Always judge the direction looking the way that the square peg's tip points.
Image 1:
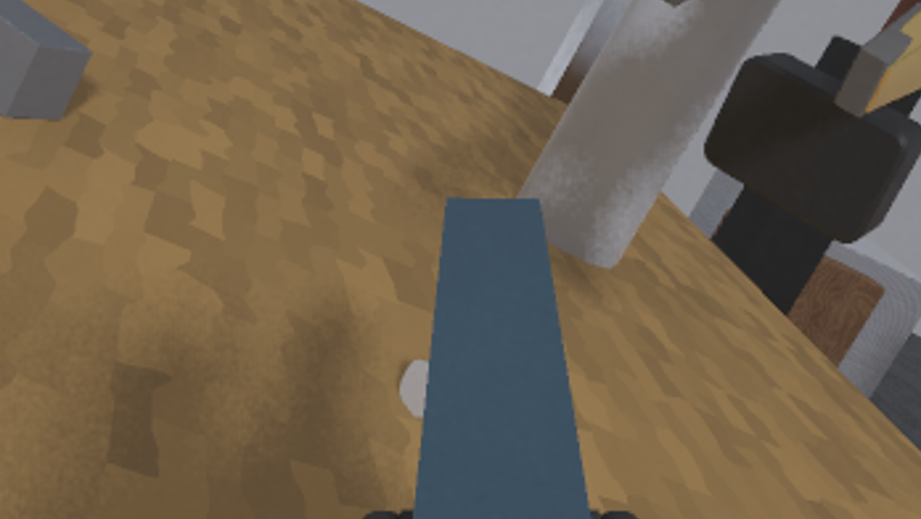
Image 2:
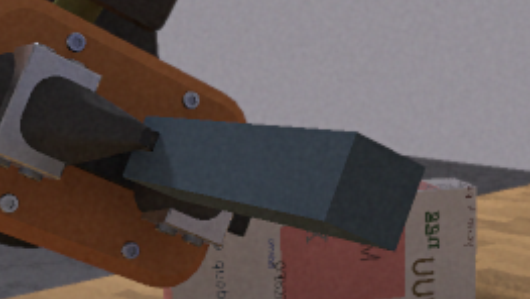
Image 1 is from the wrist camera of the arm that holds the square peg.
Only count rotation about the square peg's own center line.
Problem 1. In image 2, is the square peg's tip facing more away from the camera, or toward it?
Toward
